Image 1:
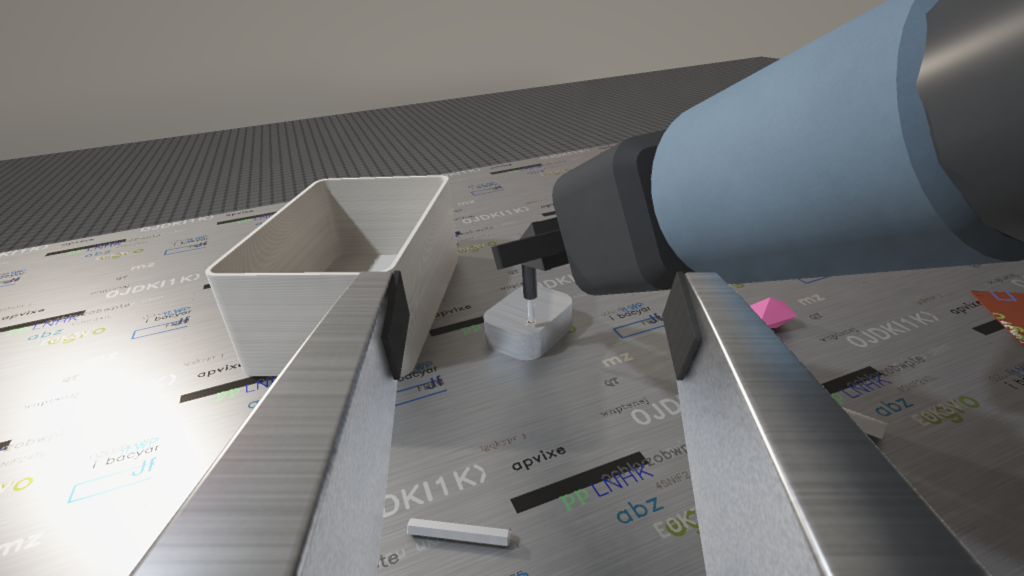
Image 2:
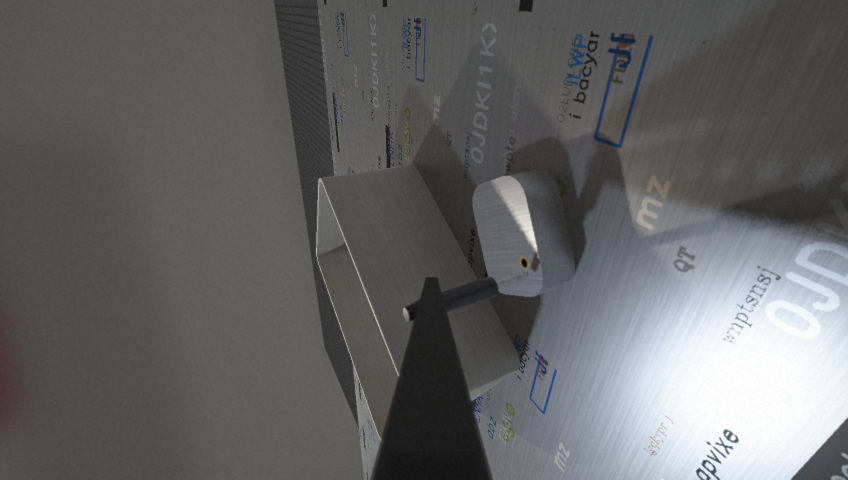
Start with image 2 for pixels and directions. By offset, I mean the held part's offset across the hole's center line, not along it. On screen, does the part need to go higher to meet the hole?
Yes

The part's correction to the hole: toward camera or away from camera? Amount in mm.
Away from camera, 2.8 mm.
